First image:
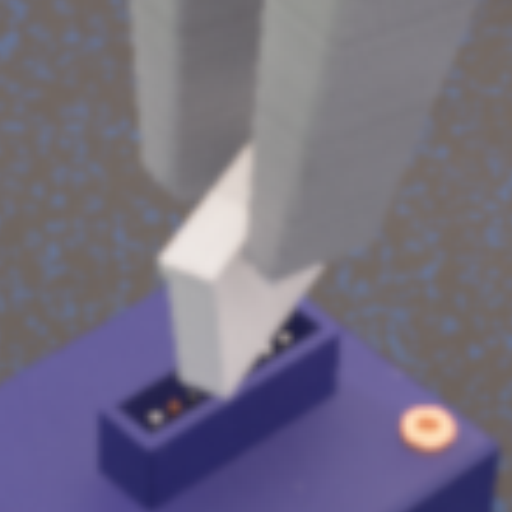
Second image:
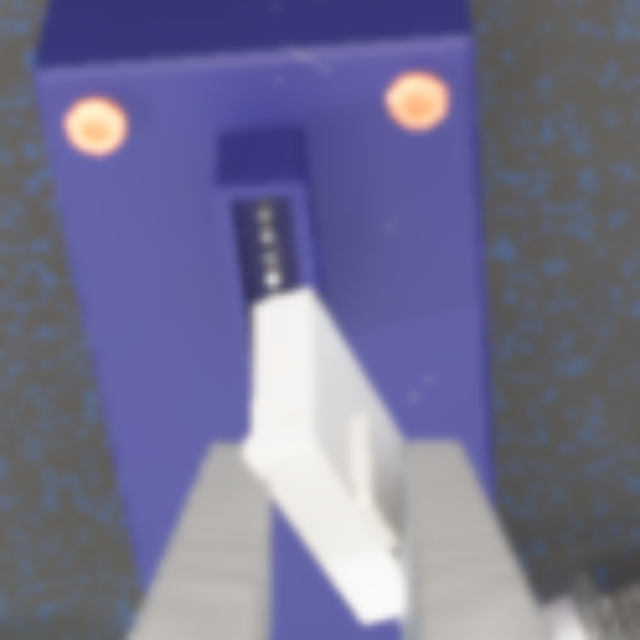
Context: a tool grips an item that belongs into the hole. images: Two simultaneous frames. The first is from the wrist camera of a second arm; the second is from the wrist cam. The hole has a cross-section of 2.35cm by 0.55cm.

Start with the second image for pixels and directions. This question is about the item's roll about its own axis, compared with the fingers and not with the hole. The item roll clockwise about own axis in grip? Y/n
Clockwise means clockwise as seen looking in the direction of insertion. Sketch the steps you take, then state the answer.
Across its leading end, its midline runs from (309, 386) to (362, 371)
Square in the fingers, that would run from (307, 379) to (364, 378)
So it's rolled about 23° anticlockwise
=> no

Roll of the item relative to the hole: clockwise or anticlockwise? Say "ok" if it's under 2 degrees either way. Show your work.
Across its leading end, its midline runs from (309, 386) to (362, 371)
Matched to the hole, that would run from (307, 380) to (364, 376)
So it's rolled about 18° anticlockwise
=> anticlockwise

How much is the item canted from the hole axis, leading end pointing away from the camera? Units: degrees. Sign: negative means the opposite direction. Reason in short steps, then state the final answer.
If it were straight, the item would be seen about 41° from end-on
It's seen about 48° from end-on
Its tail end leans 48 - 41 = 7° further from the camera, so its leading end points nearer to the camera
=> -7

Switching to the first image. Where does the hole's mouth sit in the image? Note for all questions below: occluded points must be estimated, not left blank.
(221, 366)

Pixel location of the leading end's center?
(263, 310)

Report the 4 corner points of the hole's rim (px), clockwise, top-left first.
(114, 406), (287, 300), (324, 327), (151, 436)

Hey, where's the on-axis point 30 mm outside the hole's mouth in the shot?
(227, 136)

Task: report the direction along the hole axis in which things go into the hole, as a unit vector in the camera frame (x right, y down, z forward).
[-0.06, 0.71, 0.70]

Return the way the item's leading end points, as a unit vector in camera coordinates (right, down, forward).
[0.02, 0.66, 0.75]

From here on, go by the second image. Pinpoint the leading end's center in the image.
(336, 378)

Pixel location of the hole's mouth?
(273, 300)

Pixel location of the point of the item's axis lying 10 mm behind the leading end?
(338, 466)

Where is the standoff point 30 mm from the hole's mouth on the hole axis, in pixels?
(267, 532)

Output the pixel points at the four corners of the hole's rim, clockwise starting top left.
(229, 200), (290, 195), (314, 392), (258, 396)

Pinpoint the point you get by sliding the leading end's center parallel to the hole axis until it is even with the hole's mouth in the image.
(334, 295)

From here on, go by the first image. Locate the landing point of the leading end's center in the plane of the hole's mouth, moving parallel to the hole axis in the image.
(259, 396)

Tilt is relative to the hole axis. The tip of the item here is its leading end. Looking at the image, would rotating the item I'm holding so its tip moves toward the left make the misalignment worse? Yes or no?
No

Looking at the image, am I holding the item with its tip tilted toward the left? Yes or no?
No
